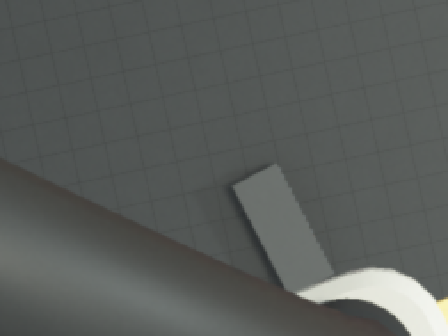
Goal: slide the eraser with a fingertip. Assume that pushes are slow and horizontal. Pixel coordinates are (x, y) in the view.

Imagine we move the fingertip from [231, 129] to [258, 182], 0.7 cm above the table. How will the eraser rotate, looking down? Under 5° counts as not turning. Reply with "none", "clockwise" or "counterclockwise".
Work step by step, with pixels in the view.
In the view, it goes mostly down.
The center of mass is at [283, 229].
The push's line passes through the center of mass.
Pushing down, through the center of mass, slides it with almost no turn.
Answer: none
